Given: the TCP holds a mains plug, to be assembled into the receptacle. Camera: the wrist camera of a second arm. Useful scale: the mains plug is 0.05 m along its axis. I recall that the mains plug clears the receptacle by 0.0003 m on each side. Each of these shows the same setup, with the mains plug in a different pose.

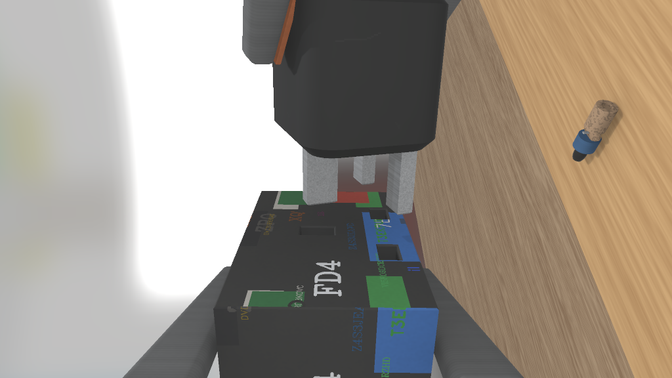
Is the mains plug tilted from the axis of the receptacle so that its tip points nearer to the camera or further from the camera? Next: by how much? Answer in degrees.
0°

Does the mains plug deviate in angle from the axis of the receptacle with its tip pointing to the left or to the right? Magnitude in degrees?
0°

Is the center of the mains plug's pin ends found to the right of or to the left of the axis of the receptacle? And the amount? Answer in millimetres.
Left, 0.2 mm

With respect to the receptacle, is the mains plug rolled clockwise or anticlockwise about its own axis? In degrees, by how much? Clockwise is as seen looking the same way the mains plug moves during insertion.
Anticlockwise, 19°

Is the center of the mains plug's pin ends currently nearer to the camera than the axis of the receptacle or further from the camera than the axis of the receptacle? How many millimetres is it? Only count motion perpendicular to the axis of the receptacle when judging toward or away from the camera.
Further, 5.9 mm

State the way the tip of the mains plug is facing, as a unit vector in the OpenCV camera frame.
[-0.02, 0.93, 0.35]

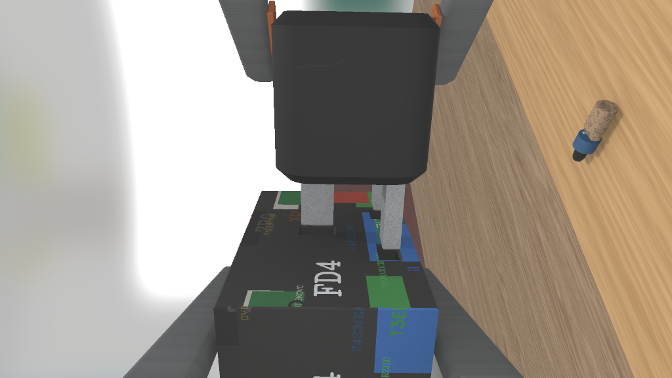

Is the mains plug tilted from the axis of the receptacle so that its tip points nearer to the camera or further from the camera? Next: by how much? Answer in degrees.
0°

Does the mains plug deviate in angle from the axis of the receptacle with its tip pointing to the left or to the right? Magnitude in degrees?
0°

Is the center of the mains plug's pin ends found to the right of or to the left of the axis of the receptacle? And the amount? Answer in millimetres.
0.0 mm

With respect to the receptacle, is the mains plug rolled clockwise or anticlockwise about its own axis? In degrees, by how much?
0°

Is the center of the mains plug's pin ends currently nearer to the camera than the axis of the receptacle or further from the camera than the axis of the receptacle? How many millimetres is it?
0.0 mm

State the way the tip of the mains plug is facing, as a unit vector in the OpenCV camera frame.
[-0.02, 0.93, 0.35]

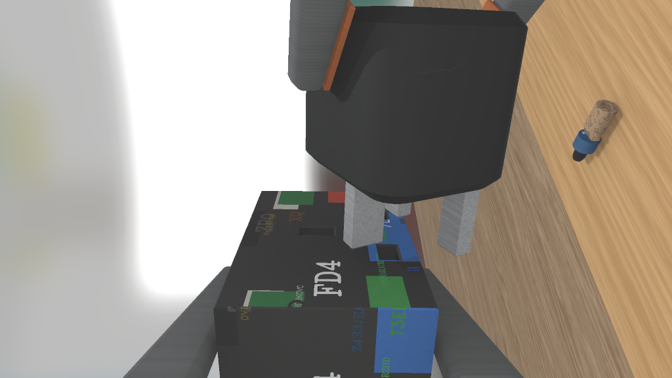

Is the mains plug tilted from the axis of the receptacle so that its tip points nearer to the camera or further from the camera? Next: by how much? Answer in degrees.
Further, 1°

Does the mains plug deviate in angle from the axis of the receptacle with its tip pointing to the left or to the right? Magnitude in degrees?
Left, 1°

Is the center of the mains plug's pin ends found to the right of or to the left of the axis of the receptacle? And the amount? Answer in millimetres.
Right, 10.7 mm

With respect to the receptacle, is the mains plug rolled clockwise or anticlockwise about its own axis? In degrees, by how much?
Anticlockwise, 26°

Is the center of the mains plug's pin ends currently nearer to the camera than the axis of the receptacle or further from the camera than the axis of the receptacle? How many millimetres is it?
Nearer, 7.8 mm

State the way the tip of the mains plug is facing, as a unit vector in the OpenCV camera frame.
[-0.03, 0.93, 0.36]

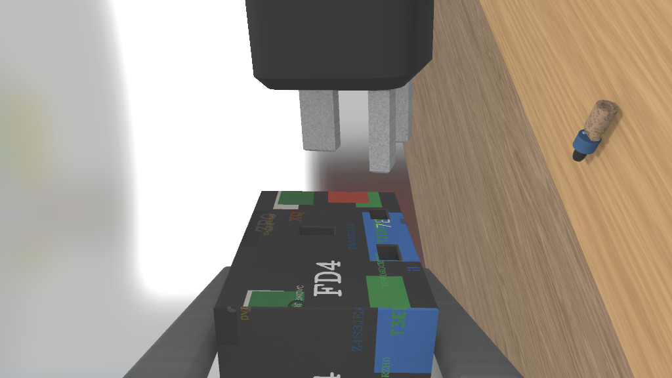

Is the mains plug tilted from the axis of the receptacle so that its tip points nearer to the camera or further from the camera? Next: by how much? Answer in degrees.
Further, 1°

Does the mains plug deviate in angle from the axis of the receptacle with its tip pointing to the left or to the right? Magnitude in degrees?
Right, 4°

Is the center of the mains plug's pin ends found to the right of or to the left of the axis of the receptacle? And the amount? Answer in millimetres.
Right, 0.8 mm

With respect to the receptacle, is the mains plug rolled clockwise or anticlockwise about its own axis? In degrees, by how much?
Clockwise, 19°

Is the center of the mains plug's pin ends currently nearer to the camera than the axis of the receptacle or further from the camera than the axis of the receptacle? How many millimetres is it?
Nearer, 3.3 mm

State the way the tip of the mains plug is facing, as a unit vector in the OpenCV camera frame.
[0.05, 0.93, 0.37]

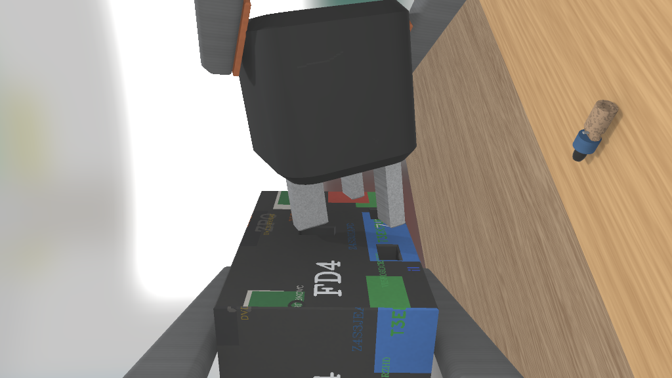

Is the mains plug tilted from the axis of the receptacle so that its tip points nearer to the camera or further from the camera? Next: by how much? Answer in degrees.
0°

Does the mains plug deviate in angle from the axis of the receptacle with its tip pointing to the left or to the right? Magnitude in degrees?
Right, 8°

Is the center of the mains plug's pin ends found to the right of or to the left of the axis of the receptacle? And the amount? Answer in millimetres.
Left, 2.3 mm

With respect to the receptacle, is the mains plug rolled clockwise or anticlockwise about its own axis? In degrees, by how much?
Anticlockwise, 22°

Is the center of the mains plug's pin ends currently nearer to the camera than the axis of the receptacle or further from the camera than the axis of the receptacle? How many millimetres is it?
Further, 1.9 mm

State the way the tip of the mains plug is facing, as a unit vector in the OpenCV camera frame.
[0.12, 0.93, 0.35]

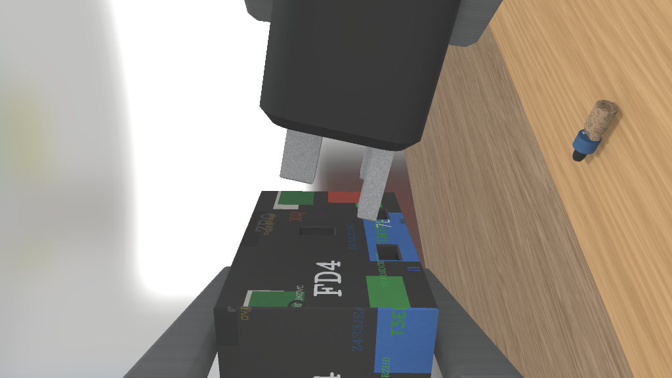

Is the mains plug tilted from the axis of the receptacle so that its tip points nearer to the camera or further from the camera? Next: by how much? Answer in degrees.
Further, 3°

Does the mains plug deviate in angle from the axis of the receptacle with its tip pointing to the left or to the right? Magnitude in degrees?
Left, 10°

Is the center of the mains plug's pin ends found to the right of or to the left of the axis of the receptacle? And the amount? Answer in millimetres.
Left, 4.9 mm

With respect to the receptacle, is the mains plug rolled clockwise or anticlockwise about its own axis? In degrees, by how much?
Clockwise, 5°

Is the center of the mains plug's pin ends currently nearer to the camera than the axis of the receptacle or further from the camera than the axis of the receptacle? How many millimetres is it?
Nearer, 3.5 mm

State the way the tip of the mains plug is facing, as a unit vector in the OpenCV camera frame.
[-0.20, 0.90, 0.40]

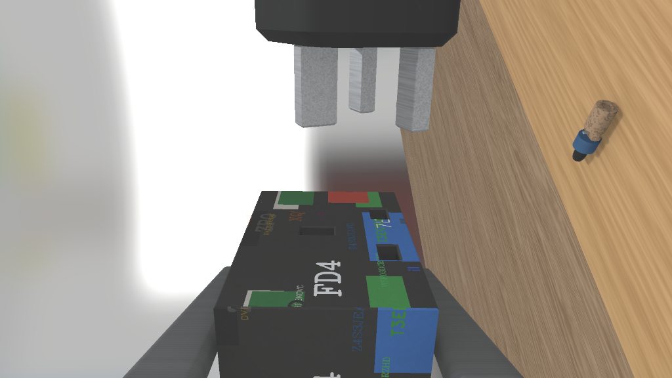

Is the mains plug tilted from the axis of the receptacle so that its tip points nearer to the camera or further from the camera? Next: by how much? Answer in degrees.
0°

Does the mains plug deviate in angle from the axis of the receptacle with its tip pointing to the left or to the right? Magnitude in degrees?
0°

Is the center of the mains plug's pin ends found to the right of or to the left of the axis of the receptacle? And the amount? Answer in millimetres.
Left, 0.6 mm

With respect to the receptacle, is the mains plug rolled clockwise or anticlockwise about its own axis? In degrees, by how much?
Anticlockwise, 25°

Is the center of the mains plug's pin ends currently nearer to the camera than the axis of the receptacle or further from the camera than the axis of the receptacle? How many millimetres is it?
Nearer, 5.6 mm

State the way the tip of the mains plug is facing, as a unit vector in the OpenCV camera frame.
[-0.01, 0.94, 0.35]

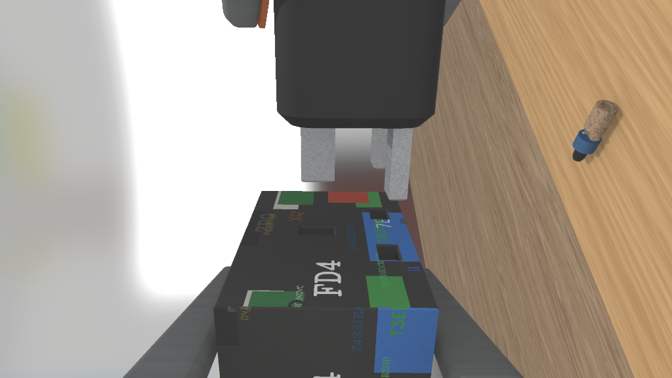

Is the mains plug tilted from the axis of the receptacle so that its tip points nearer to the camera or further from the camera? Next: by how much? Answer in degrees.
0°

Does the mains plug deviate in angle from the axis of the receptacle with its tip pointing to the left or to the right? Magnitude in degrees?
0°

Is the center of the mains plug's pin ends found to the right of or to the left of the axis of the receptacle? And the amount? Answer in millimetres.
0.0 mm

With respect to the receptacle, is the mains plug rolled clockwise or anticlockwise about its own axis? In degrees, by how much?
Anticlockwise, 3°

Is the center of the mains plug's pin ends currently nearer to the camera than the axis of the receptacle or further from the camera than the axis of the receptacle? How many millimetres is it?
0.0 mm

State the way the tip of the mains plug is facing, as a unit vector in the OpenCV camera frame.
[-0.02, 0.93, 0.35]
